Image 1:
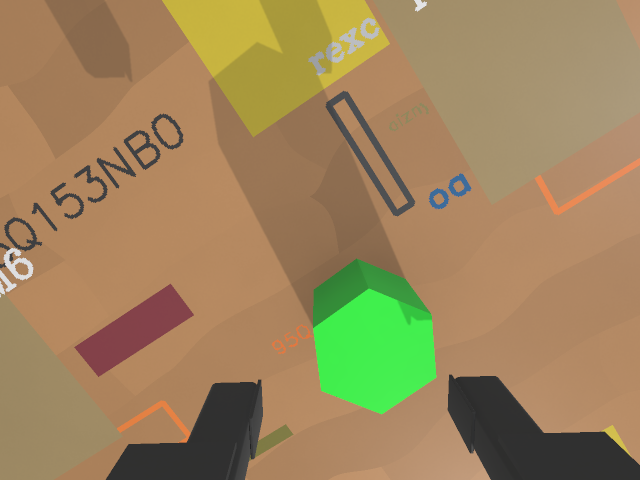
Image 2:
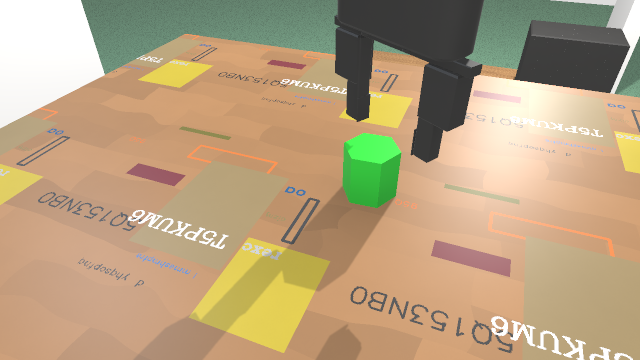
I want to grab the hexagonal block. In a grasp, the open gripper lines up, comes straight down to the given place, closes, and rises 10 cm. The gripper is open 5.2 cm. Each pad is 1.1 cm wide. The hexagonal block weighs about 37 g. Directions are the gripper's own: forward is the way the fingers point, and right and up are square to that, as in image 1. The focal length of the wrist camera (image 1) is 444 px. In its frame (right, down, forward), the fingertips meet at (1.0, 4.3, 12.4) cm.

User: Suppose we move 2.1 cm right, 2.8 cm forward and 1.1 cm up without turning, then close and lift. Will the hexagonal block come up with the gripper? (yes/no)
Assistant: no

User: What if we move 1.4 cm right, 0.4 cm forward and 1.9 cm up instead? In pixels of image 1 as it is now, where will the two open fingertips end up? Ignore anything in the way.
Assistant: (312, 326) and (497, 322)

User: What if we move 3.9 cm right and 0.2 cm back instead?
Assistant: (404, 397) and (592, 392)
